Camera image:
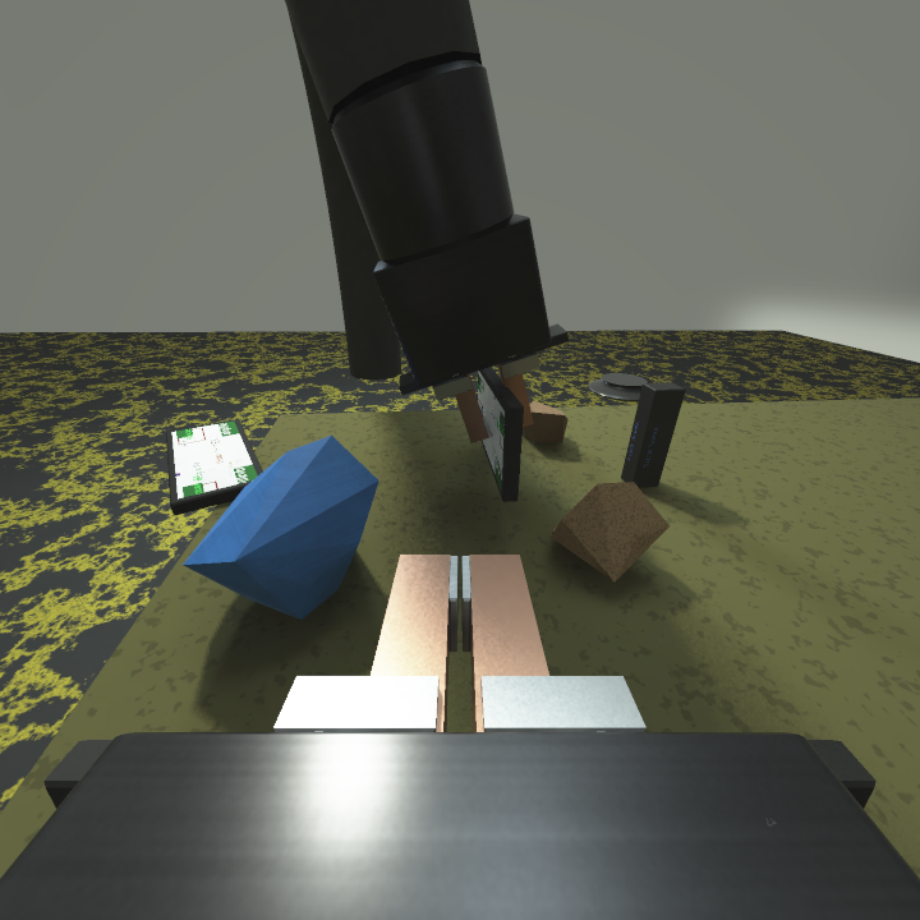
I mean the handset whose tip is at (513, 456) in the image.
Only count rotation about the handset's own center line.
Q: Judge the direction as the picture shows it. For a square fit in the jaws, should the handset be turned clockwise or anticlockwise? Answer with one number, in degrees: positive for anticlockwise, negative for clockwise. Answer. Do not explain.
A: +18
